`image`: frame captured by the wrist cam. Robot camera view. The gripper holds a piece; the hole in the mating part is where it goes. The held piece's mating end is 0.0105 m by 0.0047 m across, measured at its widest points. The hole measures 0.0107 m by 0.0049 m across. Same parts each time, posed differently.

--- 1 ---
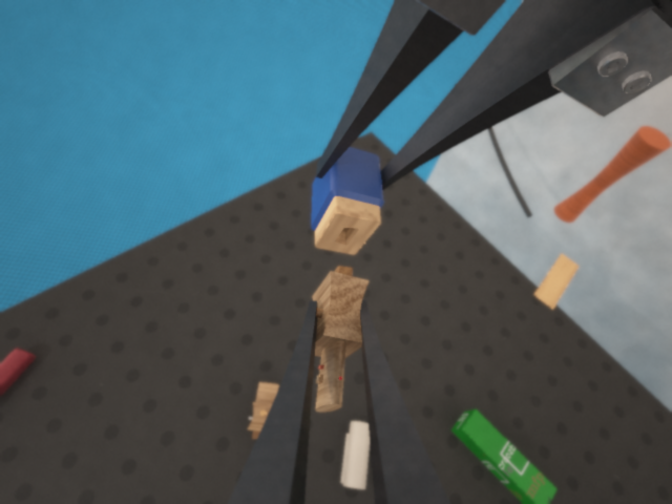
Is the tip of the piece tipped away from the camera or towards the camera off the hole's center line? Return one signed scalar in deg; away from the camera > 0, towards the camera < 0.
+2
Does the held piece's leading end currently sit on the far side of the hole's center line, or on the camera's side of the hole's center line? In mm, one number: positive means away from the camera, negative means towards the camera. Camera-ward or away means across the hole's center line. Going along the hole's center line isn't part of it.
+1
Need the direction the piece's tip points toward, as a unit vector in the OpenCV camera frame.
[0.08, -0.84, 0.53]

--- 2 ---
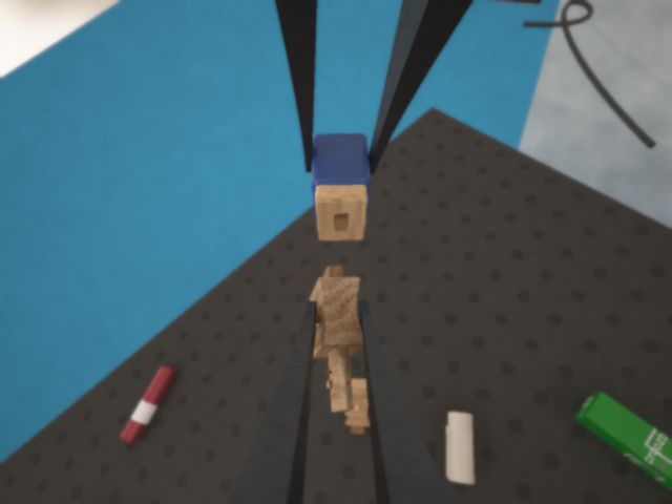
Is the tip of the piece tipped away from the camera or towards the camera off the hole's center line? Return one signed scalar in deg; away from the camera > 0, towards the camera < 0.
-5
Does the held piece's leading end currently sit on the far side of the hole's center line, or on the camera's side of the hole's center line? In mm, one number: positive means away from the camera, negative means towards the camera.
+3
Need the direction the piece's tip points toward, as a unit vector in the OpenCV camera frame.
[-0.08, -0.90, 0.42]

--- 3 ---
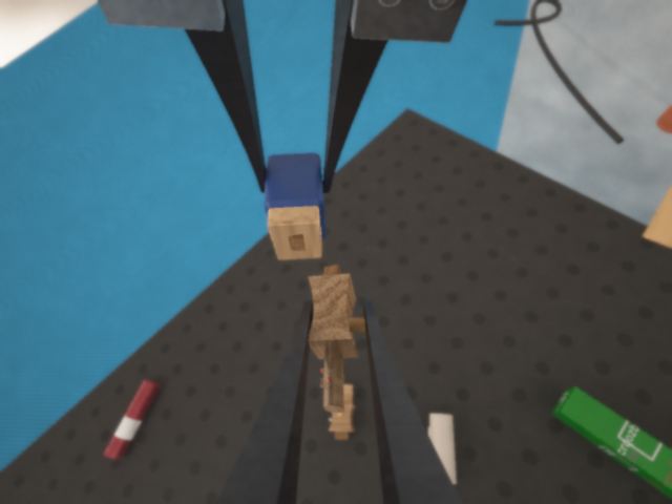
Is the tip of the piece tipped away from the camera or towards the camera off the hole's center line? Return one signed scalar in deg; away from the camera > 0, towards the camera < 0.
0
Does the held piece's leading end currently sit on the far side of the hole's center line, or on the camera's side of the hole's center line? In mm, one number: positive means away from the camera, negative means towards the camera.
-1
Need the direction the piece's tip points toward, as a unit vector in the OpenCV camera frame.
[-0.02, -0.86, 0.50]

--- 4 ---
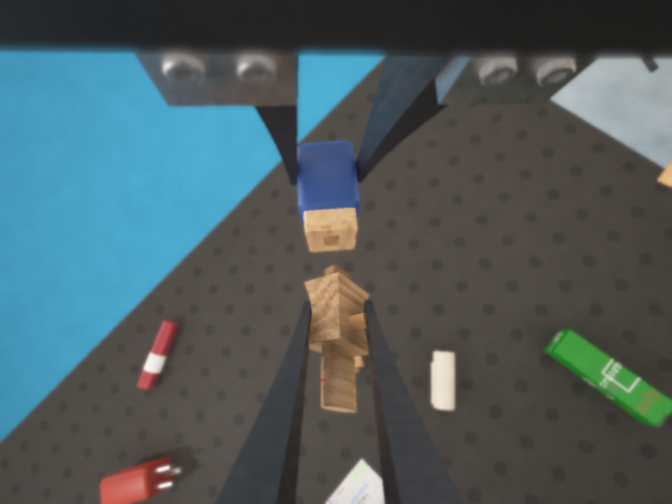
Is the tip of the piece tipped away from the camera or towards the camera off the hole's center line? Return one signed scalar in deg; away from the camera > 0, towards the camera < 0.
+14
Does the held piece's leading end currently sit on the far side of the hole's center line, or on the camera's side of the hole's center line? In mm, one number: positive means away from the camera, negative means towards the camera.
-2
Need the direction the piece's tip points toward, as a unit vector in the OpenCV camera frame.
[-0.02, -0.86, 0.50]

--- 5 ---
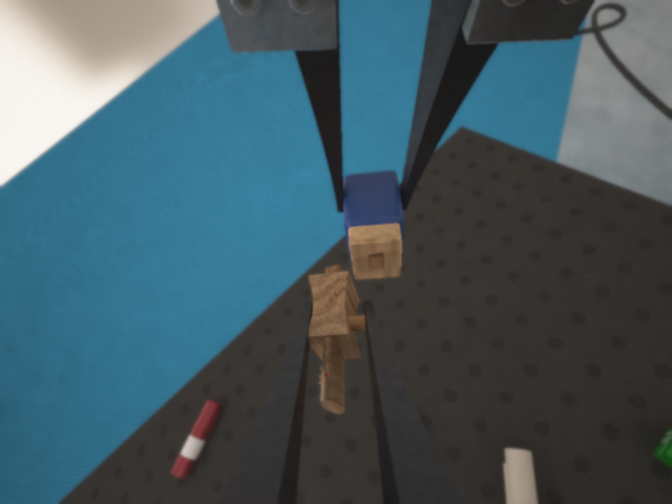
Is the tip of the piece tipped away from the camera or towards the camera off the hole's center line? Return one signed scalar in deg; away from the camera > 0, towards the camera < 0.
+1
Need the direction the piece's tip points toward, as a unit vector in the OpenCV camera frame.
[0.01, -0.82, 0.57]

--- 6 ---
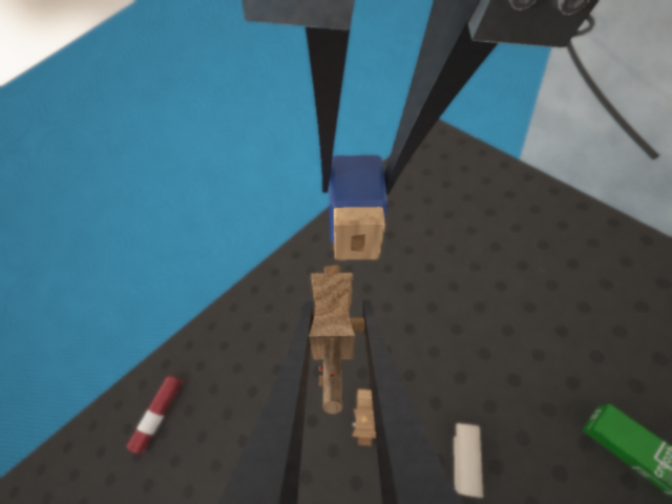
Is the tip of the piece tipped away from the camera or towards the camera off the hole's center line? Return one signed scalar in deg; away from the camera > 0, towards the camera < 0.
+3
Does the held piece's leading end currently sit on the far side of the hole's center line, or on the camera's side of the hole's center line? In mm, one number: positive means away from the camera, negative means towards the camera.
0
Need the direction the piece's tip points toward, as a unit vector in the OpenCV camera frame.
[-0.02, -0.83, 0.56]

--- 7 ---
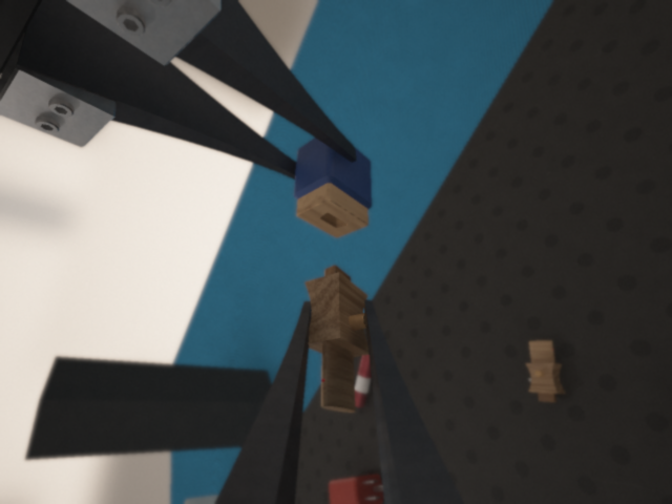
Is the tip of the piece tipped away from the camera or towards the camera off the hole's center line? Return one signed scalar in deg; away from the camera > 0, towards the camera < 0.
+5
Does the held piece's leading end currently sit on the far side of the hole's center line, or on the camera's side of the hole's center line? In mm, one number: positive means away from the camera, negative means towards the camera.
-4
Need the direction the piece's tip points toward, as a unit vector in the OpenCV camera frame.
[-0.02, -0.86, 0.50]

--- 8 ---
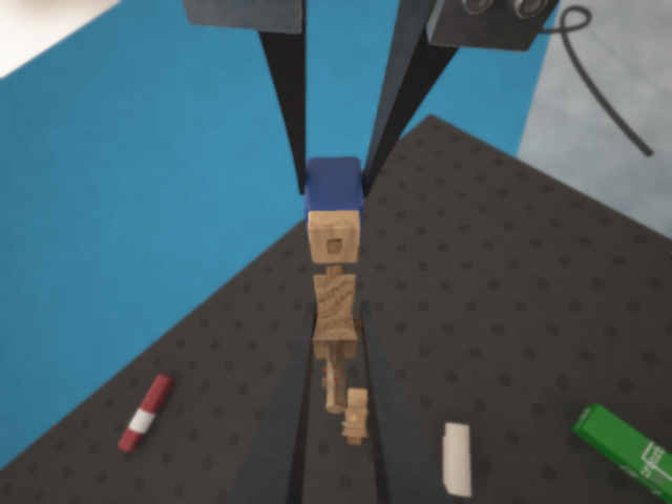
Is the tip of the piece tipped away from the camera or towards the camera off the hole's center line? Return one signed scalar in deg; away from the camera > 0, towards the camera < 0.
0
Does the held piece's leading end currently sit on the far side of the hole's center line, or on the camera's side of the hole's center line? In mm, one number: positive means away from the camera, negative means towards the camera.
0
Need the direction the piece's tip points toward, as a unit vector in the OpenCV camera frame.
[-0.02, -0.86, 0.50]
